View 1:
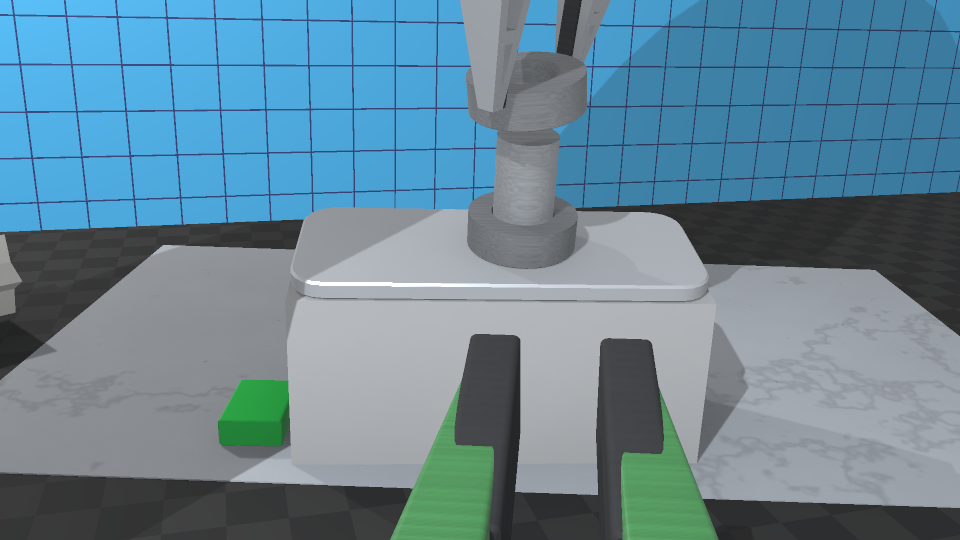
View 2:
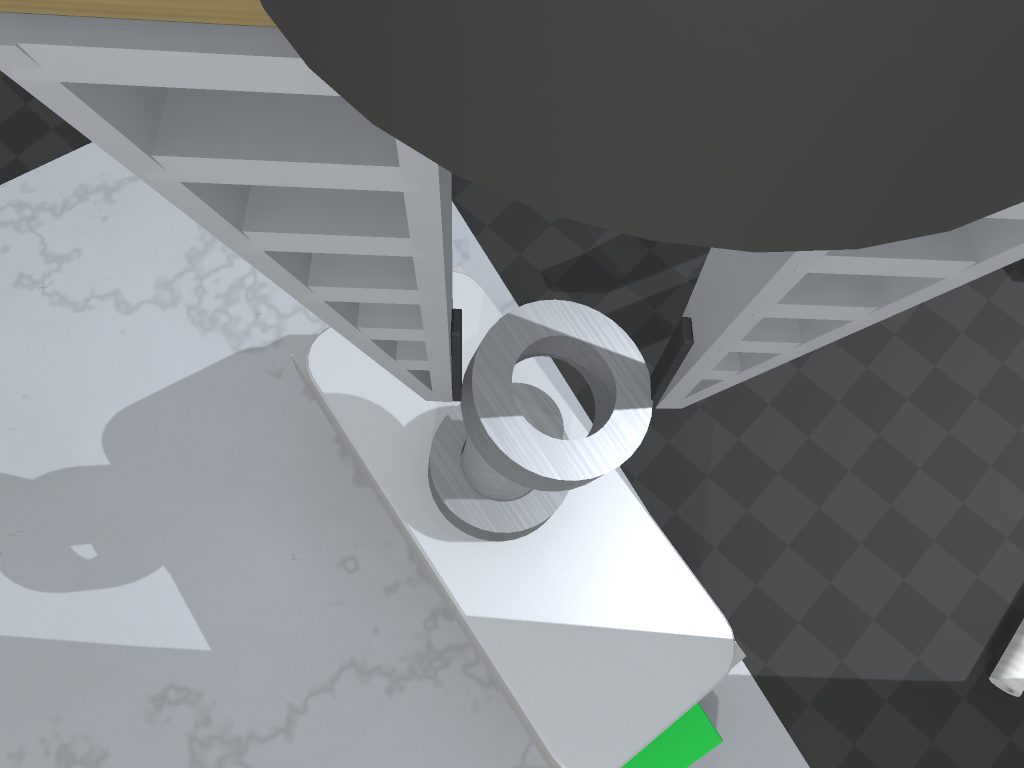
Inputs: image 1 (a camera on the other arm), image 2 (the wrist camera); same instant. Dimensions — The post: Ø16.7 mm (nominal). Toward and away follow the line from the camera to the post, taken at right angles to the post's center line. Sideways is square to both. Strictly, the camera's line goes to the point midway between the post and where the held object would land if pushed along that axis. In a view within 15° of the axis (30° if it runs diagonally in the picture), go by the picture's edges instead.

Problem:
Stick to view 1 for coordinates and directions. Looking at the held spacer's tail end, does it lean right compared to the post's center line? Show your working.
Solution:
Leading end at [527, 108]
10 mm back along its center line: [526, 71]
If it were straight, that would be at [530, 70]
The difference has a component of 4.2 px left
At about 4.0 px/mm, that's 4.2 / 4.0 = 1.0 mm
Its tail end leans asin(1.0 / 10) = 6° that way, so its leading end points right
=> No
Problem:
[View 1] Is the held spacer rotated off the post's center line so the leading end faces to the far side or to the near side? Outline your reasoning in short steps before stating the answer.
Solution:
Leading end at [527, 108]
10 mm back along its center line: [526, 71]
If it were straight, that would be at [530, 70]
The difference has a component of 0.8 px to the near side
At about 1.12 px/mm, that's 0.8 / 1.12 = 0.7 mm
Its tail end leans asin(0.7 / 10) = 4° that way, so its leading end points to the far side
=> Far side
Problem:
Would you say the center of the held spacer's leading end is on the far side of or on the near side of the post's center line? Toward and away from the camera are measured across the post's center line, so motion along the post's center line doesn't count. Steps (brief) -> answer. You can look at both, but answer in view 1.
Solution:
View 1: leading end at [527, 108], post at [528, 134]
View 2: leading end at [547, 404], post at [518, 425]
Let g be the gap along the axis, d the offset away from view 1's camera, and s the offset to the right in view 1
s ≈ -0.7 mm
In view 1 it looks 6.6 mm out along the axis: 0.94 g + 0.34 d = 6.6
In view 2 it looks 5.3 mm out along the axis: 0.35 g - 0.73 d + 0.58 s = 5.3
Solving: g = 8.4 mm, d = -3.8 mm
=> Near side
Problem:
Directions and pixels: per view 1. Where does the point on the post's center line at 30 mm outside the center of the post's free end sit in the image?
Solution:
[536, 19]
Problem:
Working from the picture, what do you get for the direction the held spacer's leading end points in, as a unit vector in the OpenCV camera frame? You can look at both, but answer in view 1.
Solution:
[0.07, 0.85, 0.52]
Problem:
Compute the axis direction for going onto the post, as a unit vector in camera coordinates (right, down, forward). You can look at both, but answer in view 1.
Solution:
[-0.04, 0.88, 0.47]
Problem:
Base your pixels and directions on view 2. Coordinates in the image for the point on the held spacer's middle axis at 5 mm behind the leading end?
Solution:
[555, 395]
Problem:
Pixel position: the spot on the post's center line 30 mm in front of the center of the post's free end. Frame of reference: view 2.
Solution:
[549, 358]
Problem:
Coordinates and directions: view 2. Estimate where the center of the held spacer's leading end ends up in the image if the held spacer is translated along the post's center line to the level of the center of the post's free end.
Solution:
[538, 420]
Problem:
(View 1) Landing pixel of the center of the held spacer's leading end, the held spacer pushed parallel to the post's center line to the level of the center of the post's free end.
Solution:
[525, 139]
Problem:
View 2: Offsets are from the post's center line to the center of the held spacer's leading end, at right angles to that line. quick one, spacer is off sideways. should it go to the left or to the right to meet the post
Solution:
to the left
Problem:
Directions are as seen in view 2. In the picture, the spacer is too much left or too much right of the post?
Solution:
Too much right
